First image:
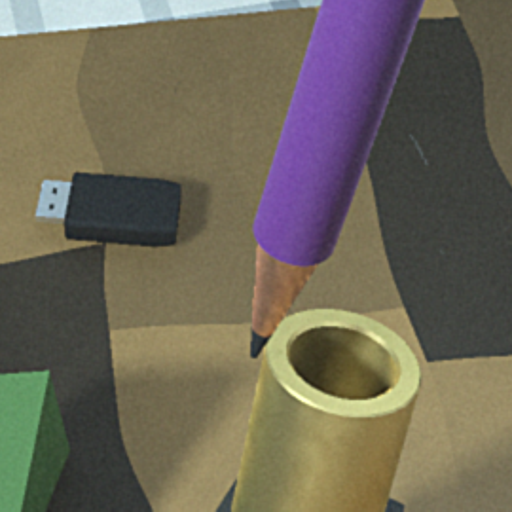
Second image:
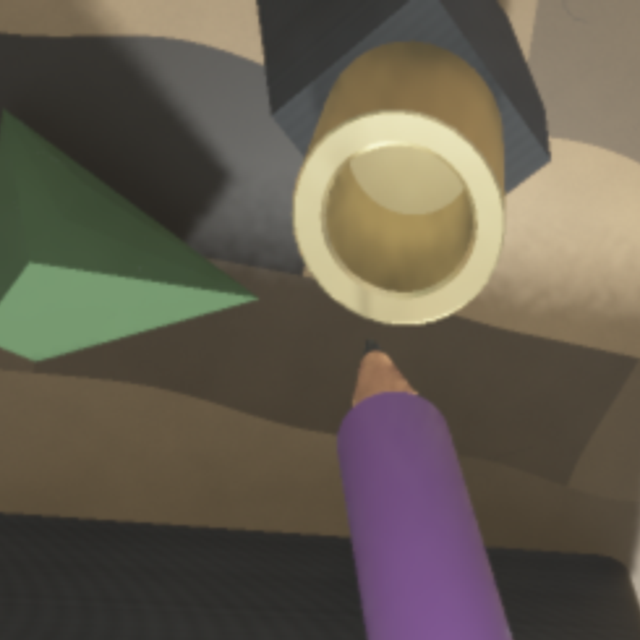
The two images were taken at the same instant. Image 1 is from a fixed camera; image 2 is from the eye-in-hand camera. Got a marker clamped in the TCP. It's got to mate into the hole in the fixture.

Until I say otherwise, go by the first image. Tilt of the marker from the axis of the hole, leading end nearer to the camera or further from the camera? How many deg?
further, 8°
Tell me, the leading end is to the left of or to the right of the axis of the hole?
left
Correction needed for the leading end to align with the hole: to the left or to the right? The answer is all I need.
right
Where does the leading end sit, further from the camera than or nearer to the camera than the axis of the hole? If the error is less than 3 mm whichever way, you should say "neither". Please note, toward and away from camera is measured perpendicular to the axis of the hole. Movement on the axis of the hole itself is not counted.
nearer
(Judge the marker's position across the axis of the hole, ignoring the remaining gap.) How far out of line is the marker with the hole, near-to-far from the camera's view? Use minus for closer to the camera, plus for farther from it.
-6.8 mm
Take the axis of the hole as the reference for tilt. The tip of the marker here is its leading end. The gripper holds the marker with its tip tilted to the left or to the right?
The tip is tilted to the left.
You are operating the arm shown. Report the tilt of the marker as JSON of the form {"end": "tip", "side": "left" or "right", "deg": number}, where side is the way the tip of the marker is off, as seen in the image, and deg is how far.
{"end": "tip", "side": "left", "deg": 5}
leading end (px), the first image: (253, 355)
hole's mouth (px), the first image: (343, 359)
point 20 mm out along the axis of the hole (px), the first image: (364, 273)
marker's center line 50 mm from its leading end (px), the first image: (321, 155)
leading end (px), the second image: (370, 343)
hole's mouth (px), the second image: (399, 222)
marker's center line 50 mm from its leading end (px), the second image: (410, 516)
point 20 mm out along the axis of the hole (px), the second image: (390, 273)
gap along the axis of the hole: 1.3 mm
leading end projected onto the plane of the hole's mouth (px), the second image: (371, 339)
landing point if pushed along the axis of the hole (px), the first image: (252, 361)
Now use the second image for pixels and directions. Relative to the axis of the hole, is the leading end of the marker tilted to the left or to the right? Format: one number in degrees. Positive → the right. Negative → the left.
-9
